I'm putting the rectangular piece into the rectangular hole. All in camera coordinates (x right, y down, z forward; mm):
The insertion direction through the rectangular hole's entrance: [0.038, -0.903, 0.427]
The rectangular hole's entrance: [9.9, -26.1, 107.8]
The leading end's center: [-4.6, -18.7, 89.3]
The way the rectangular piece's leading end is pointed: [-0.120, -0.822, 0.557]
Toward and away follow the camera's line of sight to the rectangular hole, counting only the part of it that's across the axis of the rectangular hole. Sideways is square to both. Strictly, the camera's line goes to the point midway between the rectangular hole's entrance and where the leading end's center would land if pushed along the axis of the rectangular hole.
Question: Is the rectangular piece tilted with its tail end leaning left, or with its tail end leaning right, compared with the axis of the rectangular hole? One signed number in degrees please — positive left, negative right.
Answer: -9.1
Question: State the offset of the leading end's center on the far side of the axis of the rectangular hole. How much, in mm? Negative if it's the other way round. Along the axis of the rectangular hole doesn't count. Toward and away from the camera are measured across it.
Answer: -13.6
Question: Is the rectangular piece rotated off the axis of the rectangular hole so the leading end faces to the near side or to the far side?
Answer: Far side
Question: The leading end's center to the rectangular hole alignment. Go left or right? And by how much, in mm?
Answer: Right, 13.9 mm
